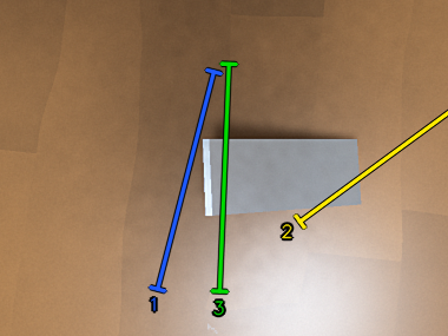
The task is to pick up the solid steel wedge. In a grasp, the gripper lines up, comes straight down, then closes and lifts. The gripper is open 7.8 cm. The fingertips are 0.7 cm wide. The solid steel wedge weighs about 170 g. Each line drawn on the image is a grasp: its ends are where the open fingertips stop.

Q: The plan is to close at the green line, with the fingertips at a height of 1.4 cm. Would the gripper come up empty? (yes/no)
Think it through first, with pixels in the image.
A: Open fingertips: [219, 291] and [228, 63]
Way in: clear.
The fingers overlap it by 1.6 cm from their tips.
Width at the pads: 2.4 cm
Once gripped, the pads press on it head-on.
Weight: about 170 g
Center of mass: [266, 175], 1.5 cm horizontally from the middle of where it's gripped
The pads can hold that.
Answer: no
